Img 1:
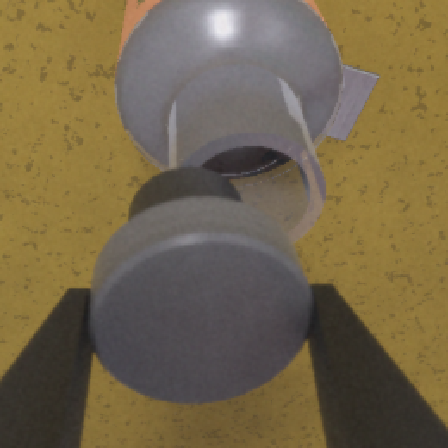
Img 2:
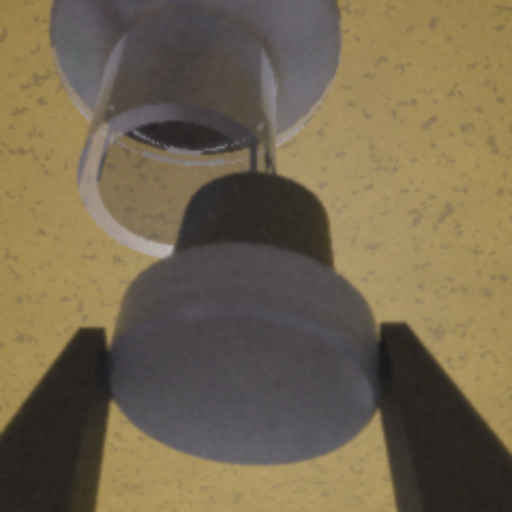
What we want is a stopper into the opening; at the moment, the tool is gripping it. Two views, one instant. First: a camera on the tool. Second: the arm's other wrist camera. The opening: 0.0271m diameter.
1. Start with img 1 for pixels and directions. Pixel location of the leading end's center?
(186, 216)

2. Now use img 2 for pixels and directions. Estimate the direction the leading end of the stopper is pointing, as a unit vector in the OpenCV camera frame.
[0.09, -0.64, 0.76]

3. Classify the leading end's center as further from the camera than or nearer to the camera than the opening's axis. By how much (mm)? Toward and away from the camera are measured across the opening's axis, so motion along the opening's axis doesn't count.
0.7 mm further

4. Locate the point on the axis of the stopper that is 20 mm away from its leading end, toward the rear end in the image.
(246, 327)

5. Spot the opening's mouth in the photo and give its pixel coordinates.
(177, 186)

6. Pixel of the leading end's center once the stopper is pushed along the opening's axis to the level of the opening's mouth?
(256, 195)

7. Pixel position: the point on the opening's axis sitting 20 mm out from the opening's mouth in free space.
(166, 272)

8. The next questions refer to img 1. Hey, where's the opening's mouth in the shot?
(247, 198)

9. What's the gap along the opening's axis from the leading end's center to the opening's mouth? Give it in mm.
7.5 mm

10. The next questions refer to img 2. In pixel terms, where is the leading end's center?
(256, 225)

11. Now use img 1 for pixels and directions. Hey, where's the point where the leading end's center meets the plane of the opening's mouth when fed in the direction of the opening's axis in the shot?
(185, 194)

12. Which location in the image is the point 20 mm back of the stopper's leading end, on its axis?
(196, 281)

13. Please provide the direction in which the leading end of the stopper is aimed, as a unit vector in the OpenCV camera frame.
[-0.10, -0.46, 0.88]

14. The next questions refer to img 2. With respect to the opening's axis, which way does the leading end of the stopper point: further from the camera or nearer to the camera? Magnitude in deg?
4 degrees nearer

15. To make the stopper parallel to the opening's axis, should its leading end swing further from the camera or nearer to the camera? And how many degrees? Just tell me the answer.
4 degrees further

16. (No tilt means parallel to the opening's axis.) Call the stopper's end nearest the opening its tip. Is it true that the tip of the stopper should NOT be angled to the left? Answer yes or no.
no

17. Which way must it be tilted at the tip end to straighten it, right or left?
left
